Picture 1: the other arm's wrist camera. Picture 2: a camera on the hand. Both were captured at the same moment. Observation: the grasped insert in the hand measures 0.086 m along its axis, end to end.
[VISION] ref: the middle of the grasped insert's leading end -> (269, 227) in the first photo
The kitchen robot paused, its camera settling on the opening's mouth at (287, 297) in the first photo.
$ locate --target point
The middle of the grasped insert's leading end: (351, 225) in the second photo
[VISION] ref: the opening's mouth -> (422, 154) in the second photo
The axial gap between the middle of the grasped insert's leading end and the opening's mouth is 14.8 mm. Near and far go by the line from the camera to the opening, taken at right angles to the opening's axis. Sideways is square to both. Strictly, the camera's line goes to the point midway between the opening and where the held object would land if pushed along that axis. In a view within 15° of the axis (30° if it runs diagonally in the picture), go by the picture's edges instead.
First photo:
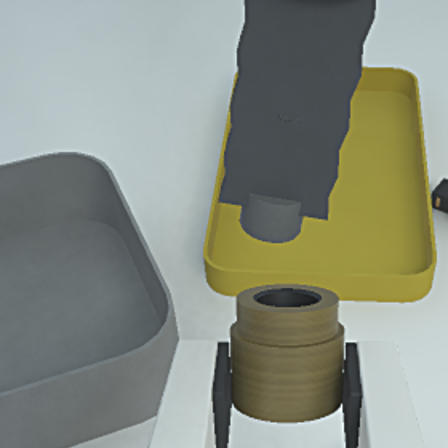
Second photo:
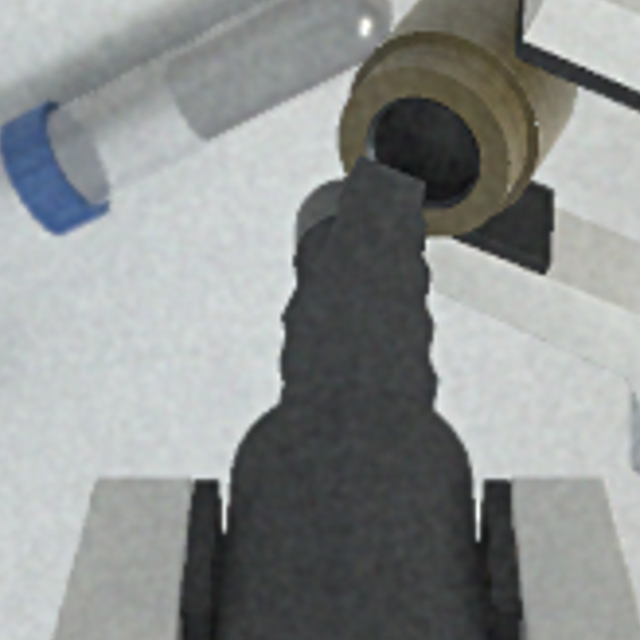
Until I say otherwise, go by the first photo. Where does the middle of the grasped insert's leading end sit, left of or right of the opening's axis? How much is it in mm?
Left, 4 mm

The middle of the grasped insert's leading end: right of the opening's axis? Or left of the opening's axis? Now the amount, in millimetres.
Left, 4 mm

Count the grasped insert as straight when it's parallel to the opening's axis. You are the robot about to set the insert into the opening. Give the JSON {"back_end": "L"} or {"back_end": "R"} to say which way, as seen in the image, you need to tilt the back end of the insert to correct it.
{"back_end": "L"}

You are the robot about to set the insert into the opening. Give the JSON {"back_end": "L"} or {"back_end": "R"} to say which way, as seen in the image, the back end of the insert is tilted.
{"back_end": "R"}

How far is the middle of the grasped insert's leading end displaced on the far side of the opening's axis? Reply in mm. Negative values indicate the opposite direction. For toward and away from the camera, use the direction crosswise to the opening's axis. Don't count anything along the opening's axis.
+2

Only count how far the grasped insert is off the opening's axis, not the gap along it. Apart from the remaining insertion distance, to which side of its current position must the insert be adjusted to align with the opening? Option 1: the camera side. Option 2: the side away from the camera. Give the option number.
1

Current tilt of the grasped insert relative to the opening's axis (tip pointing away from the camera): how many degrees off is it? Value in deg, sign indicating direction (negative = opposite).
+19

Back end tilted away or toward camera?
toward
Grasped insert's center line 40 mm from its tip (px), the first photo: (304, 32)
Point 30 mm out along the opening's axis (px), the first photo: (288, 153)
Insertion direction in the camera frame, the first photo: [-0.01, 0.93, 0.36]
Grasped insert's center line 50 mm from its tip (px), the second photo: (351, 480)
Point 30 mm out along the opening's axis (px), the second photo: (330, 275)
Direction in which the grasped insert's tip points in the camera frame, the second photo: [-0.03, -0.62, 0.78]
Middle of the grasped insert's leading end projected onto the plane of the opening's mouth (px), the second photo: (395, 169)
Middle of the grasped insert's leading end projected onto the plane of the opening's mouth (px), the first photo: (270, 294)

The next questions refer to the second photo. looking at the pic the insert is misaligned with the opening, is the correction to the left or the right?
to the right

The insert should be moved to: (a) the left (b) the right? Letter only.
b
